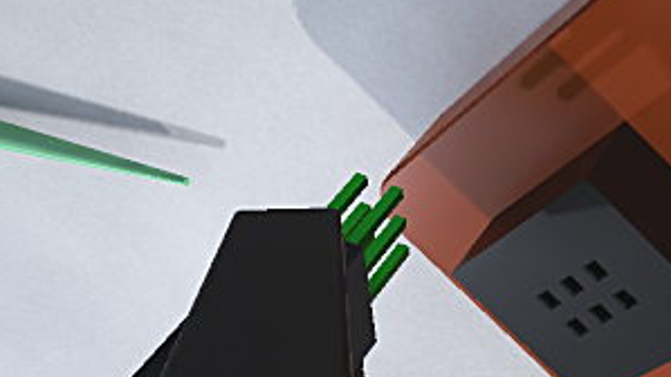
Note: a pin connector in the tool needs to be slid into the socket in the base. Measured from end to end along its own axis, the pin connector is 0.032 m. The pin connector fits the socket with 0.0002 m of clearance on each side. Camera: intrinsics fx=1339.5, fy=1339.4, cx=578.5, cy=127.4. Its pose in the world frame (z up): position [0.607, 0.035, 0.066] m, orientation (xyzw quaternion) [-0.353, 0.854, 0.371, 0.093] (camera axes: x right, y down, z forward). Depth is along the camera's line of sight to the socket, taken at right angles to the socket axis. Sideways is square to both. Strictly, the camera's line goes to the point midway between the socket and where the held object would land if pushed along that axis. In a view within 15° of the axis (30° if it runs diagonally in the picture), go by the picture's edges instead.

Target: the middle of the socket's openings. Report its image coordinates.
[585, 299]
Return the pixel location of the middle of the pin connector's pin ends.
[383, 214]
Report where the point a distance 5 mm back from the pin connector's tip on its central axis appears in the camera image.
[351, 252]
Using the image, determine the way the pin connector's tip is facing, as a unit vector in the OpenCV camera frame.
[0.43, -0.60, 0.67]
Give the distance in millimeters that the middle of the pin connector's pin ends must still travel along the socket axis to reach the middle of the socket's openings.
2.4 mm
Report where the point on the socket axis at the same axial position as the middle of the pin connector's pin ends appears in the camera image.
[573, 318]
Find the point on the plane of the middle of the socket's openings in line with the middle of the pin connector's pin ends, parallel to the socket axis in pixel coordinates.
[398, 197]
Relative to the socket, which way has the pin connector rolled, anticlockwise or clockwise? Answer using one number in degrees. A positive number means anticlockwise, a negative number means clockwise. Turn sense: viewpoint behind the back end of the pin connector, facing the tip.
37.5
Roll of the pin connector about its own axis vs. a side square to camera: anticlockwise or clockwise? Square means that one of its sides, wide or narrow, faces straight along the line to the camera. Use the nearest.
Anticlockwise
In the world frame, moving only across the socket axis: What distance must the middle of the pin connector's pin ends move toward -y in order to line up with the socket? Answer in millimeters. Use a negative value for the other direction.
6.6
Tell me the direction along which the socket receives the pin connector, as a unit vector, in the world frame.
[0.00, 0.00, -1.00]
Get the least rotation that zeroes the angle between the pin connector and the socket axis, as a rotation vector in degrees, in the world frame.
[2, 1, 0]
